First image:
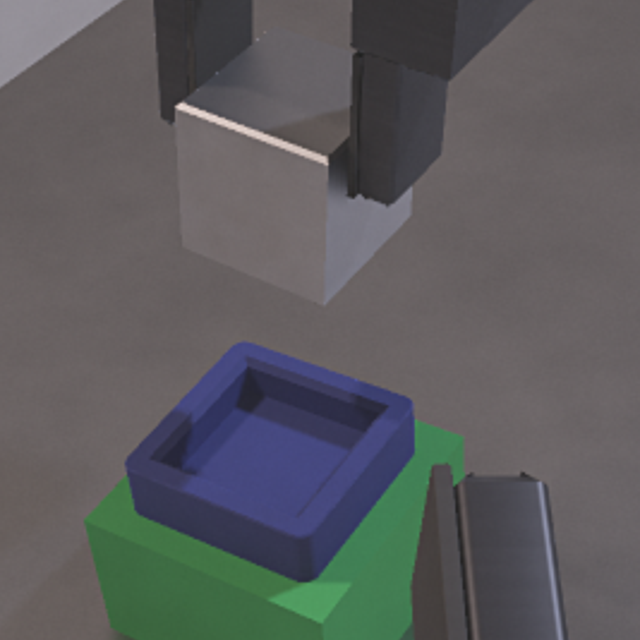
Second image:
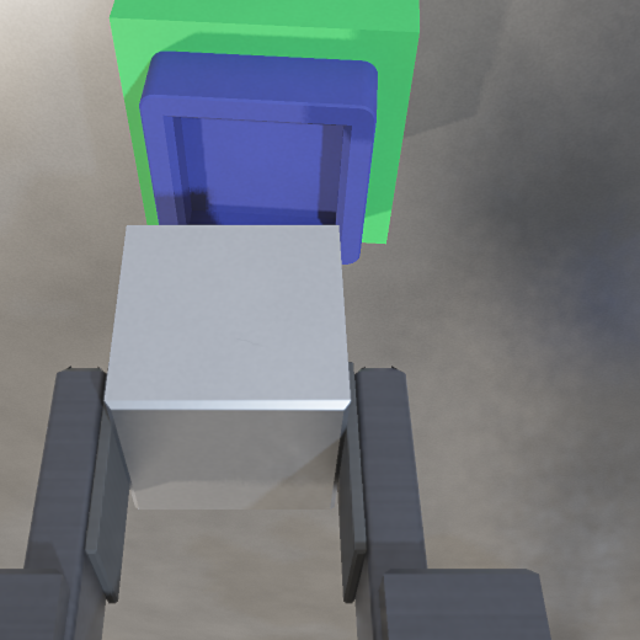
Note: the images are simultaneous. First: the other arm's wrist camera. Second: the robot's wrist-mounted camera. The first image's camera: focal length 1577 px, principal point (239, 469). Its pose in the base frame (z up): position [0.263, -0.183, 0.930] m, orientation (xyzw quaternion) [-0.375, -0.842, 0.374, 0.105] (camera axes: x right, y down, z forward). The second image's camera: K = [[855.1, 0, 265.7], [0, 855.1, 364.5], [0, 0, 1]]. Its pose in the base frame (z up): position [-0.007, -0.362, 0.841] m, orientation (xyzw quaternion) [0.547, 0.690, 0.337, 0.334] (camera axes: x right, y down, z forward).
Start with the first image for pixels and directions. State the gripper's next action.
Swing the grasped piece's back end 5° to the left and 2° further from the camera, pivoting on its leading end. Shift the grasped piece 9 mm to the left and 12 mm nearer to the camera. Then guide it straight in.
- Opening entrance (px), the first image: (269, 432)
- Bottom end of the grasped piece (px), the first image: (297, 234)
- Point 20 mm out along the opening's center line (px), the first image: (259, 354)
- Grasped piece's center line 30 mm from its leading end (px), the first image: (299, 94)
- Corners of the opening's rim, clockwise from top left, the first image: (246, 361), (380, 408), (295, 511), (158, 456)
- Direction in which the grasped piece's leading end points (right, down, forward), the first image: [0.02, 0.69, 0.73]
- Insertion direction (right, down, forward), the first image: [0.10, 0.71, 0.70]
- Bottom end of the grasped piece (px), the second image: (235, 289)
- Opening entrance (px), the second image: (258, 189)
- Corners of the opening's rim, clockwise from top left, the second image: (171, 121), (343, 131), (333, 247), (186, 238)
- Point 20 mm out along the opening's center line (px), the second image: (248, 267)
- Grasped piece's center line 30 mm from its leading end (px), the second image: (231, 456)
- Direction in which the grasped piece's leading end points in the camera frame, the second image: [0.00, -0.82, 0.57]
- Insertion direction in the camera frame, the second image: [0.09, -0.83, 0.55]
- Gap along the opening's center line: 37 mm
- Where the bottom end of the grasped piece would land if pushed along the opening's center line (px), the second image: (258, 128)
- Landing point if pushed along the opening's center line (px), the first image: (312, 386)
